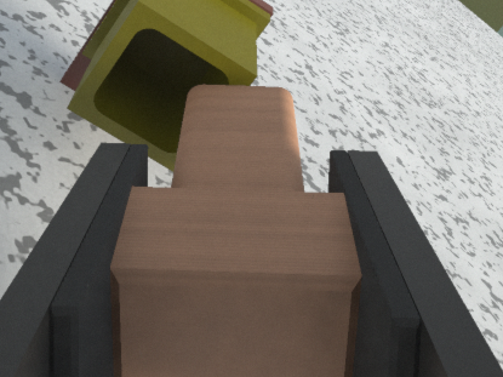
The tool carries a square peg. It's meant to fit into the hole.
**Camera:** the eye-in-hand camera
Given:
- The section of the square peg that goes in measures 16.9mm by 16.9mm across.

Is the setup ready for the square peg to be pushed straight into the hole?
No. Turn the square peg 33° clockwise, as seen from its back end. Move the square peg 0.0134 m left and 0.0043 m toward the camera. Then slide it straight in.
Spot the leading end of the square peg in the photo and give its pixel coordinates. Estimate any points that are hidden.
(239, 130)
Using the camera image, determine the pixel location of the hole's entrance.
(160, 92)
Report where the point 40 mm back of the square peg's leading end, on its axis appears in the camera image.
(234, 296)
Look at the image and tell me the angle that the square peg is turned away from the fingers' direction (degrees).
12°
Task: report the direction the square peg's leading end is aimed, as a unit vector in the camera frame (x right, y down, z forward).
[0.02, -0.33, 0.94]
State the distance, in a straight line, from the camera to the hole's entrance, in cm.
12.4 cm
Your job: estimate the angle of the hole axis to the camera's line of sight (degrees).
26°
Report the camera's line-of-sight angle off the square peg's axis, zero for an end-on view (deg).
28°
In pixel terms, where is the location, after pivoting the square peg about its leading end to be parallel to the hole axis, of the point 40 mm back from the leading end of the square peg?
(234, 296)
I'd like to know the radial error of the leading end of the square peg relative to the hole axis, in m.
0.0140 m
